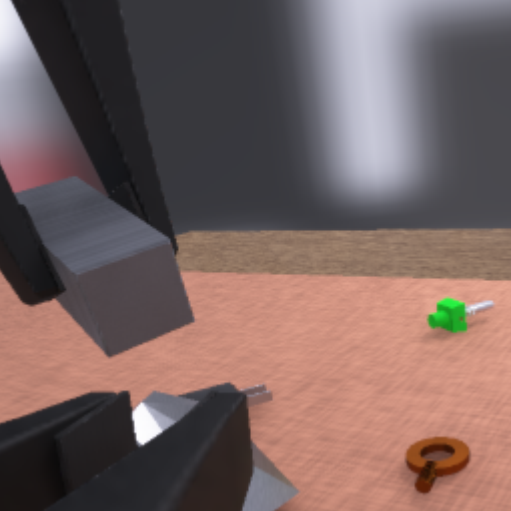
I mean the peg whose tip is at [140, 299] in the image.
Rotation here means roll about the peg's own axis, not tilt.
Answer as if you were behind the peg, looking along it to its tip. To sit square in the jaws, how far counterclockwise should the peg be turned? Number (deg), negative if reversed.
5.6
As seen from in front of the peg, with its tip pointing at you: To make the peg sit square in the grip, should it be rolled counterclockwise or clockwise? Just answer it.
Clockwise
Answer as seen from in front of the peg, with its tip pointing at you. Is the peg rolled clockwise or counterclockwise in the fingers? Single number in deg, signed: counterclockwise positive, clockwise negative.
5.6
